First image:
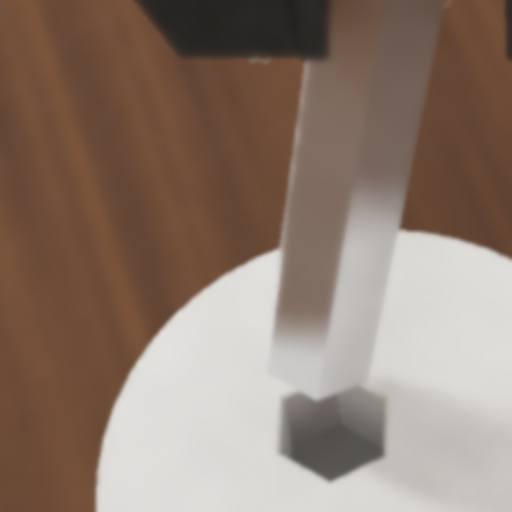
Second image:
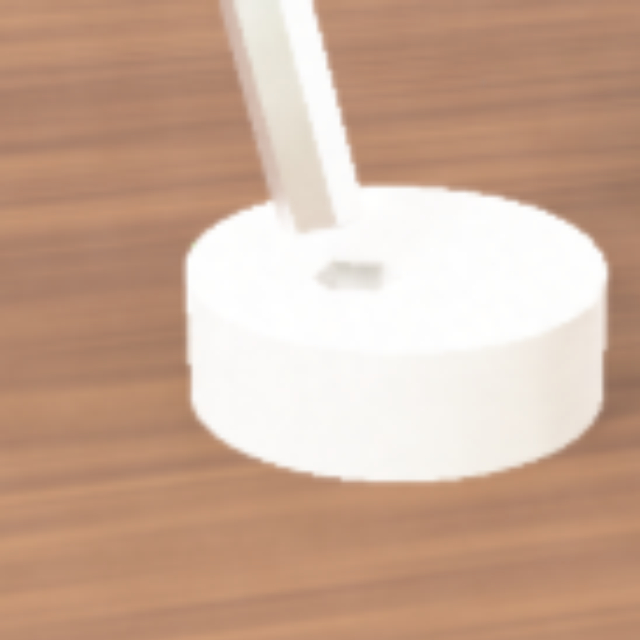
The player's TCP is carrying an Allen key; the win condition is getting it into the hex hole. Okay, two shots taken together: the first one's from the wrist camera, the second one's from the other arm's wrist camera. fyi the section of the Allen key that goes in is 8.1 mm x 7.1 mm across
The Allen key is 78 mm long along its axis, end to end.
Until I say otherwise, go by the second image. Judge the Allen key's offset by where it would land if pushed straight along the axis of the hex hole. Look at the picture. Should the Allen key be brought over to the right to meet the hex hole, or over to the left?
right

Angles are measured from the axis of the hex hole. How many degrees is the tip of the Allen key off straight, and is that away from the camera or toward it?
10°, toward the camera

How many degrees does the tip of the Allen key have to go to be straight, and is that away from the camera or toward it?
10°, away from the camera

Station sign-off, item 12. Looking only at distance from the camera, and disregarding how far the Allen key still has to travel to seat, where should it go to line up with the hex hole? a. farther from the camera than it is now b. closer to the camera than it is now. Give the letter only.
a

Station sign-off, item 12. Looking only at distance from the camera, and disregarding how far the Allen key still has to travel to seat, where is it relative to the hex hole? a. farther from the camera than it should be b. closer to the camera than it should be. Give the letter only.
b

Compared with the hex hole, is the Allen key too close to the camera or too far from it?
Too close

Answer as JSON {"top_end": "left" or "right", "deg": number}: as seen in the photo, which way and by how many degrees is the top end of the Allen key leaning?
{"top_end": "left", "deg": 14}

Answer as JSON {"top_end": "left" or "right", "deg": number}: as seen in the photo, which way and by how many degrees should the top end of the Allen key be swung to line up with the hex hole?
{"top_end": "right", "deg": 14}
